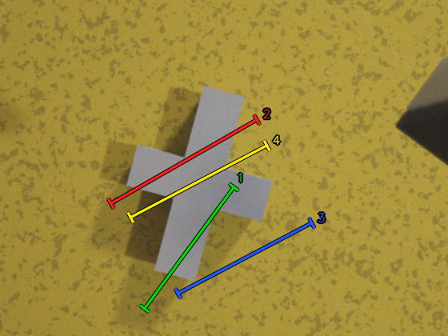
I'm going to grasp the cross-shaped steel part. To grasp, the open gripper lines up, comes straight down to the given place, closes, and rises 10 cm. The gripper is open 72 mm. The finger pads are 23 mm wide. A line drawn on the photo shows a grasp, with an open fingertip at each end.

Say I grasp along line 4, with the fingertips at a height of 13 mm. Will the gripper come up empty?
No.
